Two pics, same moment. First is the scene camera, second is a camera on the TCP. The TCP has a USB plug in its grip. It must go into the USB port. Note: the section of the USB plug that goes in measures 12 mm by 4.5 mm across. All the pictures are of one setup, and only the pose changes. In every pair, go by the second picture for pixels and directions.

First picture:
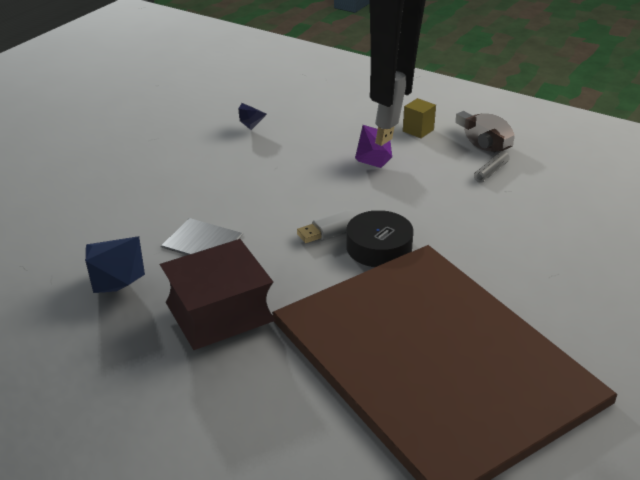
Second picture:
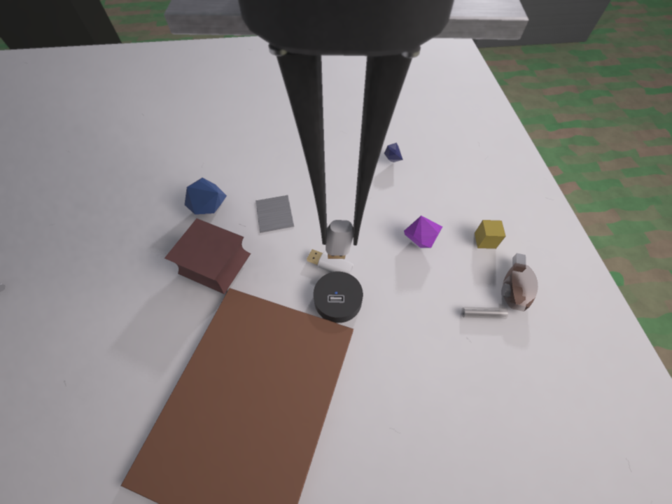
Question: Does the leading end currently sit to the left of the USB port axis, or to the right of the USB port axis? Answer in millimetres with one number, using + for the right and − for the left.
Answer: 0.1
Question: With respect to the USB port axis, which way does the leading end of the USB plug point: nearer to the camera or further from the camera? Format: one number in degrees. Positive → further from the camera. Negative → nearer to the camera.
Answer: 6
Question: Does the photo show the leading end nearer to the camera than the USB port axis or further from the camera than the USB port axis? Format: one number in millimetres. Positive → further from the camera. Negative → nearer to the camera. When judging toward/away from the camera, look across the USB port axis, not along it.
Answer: 3.9
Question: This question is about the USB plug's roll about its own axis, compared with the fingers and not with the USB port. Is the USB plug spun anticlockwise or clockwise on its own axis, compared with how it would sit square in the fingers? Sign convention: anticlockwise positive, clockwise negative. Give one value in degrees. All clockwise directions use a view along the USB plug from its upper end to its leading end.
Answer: 2
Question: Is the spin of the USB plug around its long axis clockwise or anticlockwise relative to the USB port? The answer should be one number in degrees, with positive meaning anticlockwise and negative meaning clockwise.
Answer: 2
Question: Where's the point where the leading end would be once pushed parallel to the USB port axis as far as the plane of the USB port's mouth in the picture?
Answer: (336, 294)

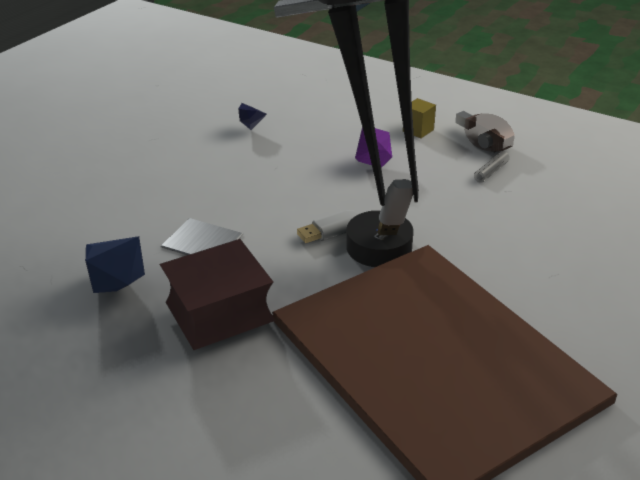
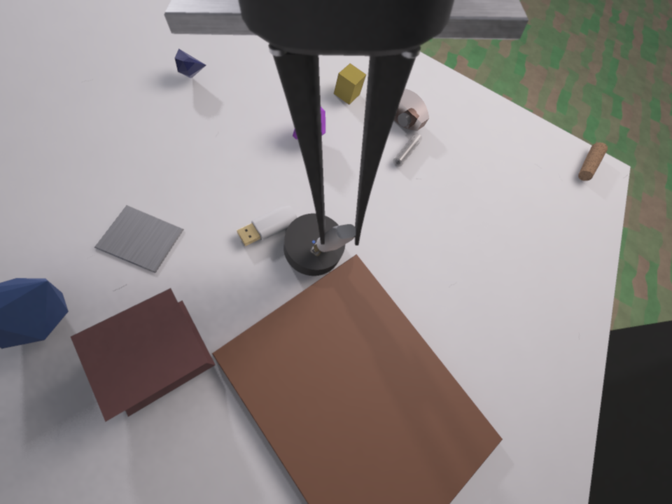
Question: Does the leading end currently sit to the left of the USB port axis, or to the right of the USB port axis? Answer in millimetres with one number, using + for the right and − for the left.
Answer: 1.8
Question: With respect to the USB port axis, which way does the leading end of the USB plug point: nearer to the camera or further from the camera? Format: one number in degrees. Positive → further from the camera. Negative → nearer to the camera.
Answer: 4
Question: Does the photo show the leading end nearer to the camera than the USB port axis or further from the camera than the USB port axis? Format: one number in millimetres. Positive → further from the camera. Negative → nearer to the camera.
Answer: -0.7
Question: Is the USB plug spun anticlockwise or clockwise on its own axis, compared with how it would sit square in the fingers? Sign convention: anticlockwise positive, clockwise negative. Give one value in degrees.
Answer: 17
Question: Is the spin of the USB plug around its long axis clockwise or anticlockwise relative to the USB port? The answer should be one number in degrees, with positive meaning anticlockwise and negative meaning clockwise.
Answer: -37
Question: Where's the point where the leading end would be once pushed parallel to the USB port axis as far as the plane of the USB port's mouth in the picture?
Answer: (321, 248)
